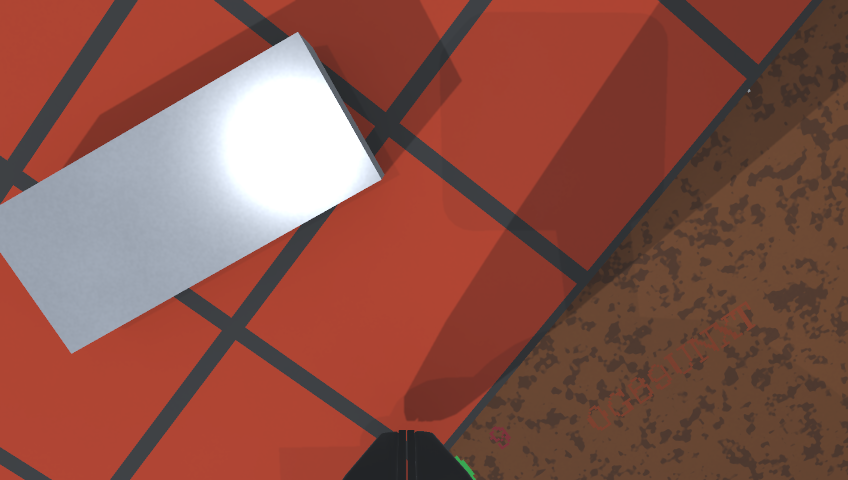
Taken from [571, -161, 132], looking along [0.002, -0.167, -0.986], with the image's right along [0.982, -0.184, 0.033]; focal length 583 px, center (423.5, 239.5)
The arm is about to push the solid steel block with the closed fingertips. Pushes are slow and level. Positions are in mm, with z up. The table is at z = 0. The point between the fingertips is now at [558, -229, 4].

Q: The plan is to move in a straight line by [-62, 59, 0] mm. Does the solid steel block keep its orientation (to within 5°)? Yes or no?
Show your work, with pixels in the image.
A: The push goes from [406, 440] to [78, 248].
In the image, it goes mostly left.
The center of mass is at [196, 195]. Projected to the push's height, it's at [203, 193].
The push's line passes below the center of mass.
Pushing left, below the center of mass, turns it clockwise.
Answer: No
